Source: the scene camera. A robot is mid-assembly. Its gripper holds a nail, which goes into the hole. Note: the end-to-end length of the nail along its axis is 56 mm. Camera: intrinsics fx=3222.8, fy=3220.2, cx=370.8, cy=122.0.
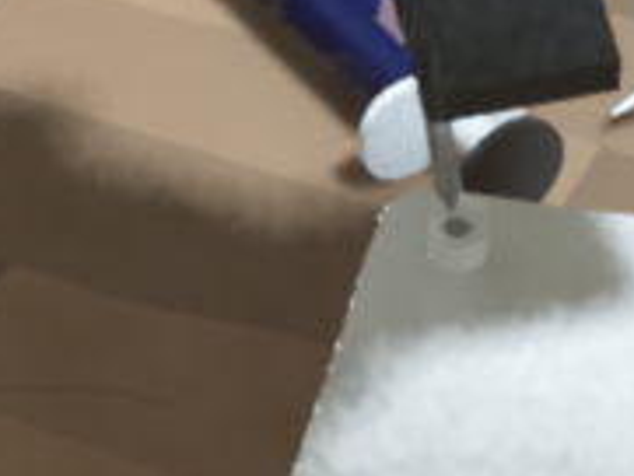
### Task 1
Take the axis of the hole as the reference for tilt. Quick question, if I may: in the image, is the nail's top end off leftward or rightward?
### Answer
It is off 5.3° leftward.
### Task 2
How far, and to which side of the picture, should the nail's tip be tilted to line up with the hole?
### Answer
5.3° to the left
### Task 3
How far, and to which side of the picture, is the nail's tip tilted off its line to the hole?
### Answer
5.3° to the right
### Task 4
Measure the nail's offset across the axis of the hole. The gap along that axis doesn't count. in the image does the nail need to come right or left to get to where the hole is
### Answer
right
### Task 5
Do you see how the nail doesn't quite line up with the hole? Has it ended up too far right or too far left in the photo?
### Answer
It's ended up too far left.
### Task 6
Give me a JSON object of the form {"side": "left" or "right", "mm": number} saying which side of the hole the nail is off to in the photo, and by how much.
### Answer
{"side": "left", "mm": 0.7}
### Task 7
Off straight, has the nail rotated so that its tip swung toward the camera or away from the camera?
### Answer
Away from the camera
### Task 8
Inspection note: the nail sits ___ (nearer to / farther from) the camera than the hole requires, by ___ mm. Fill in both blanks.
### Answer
Farther from, 1.5 mm
